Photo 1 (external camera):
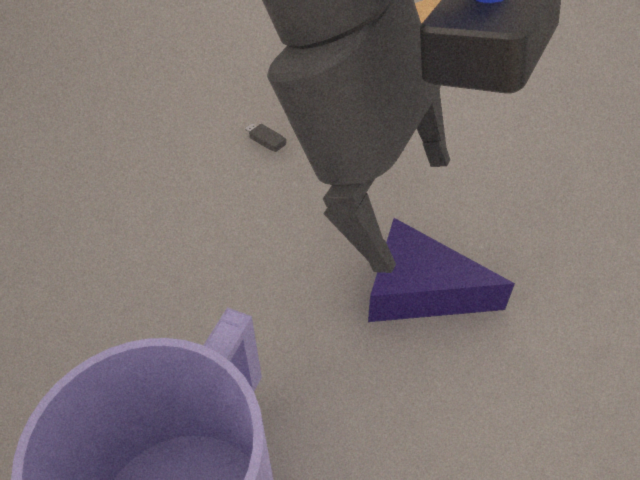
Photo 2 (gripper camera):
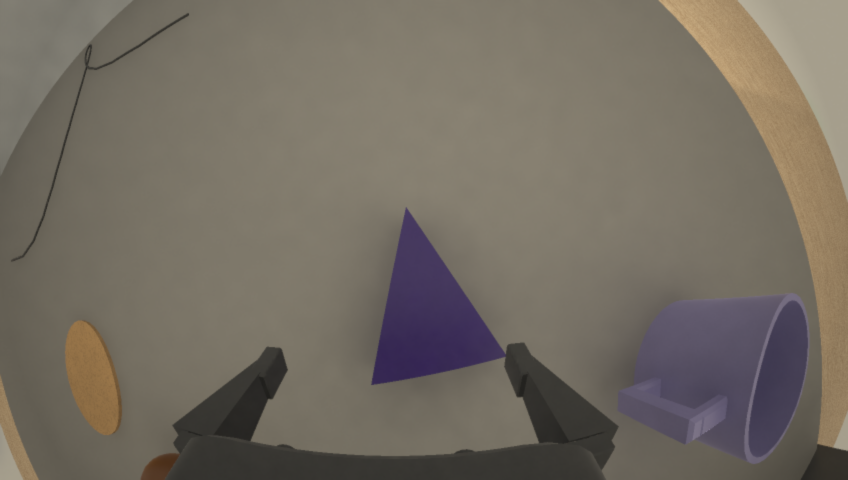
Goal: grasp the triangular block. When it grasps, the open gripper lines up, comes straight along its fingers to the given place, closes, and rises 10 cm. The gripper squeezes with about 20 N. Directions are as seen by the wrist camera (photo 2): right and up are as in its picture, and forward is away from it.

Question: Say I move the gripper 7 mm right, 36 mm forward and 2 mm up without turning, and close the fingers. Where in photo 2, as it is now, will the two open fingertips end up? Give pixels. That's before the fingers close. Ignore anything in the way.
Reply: [329, 329] and [500, 324]

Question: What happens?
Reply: It's held firmly, and lifts cleanly.
